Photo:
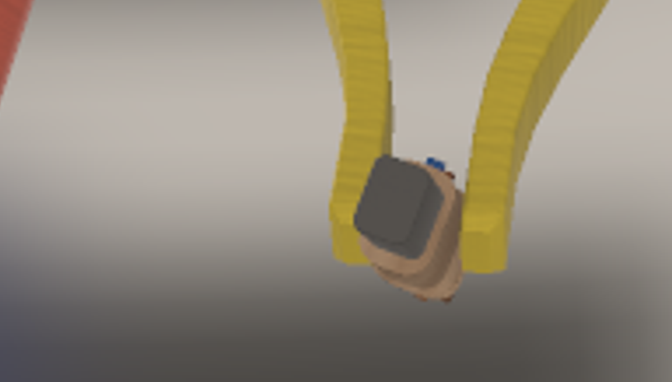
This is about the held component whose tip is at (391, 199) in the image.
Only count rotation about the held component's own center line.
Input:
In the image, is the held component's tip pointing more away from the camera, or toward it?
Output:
toward
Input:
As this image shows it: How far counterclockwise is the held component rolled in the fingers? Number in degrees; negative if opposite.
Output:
-17
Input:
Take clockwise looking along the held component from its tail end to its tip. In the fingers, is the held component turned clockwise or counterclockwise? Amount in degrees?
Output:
17 deg counterclockwise
